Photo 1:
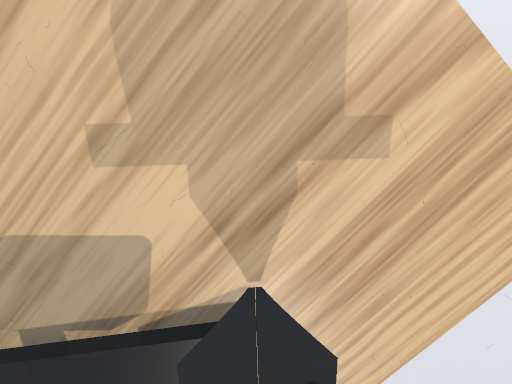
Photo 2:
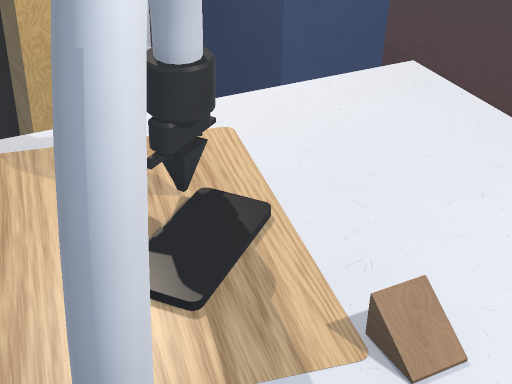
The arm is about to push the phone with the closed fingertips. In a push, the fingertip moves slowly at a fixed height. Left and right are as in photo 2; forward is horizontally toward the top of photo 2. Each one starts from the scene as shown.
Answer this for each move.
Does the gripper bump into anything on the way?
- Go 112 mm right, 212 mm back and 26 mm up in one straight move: Yes.
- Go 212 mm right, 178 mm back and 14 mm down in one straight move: Yes.
